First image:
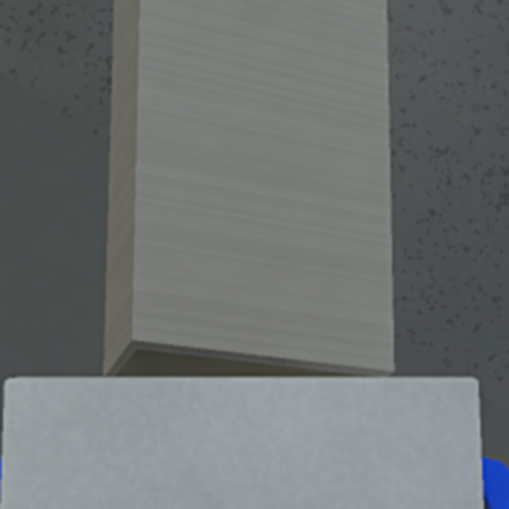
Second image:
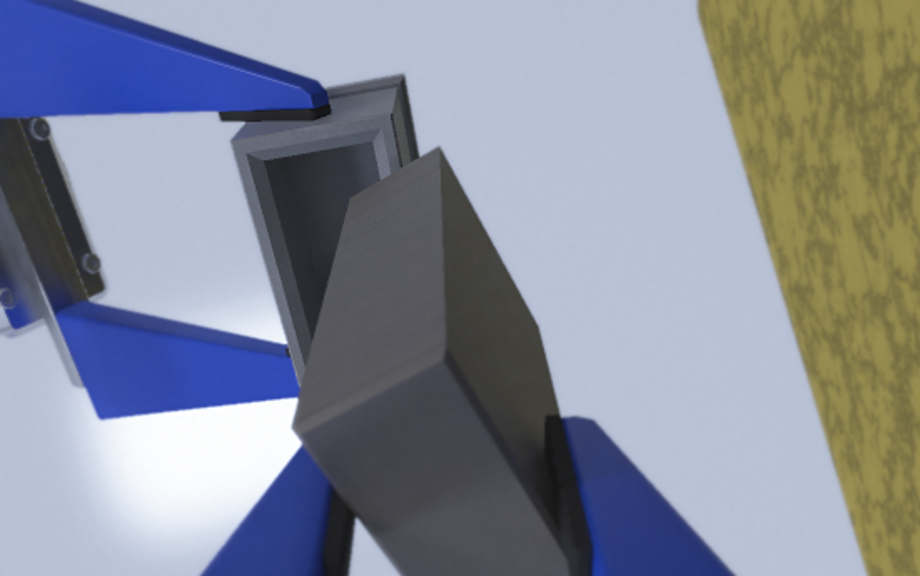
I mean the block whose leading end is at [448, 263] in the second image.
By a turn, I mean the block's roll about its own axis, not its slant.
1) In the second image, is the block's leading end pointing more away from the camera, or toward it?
Away

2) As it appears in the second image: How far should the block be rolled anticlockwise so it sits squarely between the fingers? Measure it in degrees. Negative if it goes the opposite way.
-27

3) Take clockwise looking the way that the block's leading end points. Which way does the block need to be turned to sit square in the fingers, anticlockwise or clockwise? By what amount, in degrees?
Clockwise, 27 degrees

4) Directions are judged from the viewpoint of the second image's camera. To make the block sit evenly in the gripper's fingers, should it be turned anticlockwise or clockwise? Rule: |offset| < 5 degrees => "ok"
Clockwise

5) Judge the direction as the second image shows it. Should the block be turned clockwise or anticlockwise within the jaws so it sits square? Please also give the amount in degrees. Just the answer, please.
Clockwise, 27 degrees
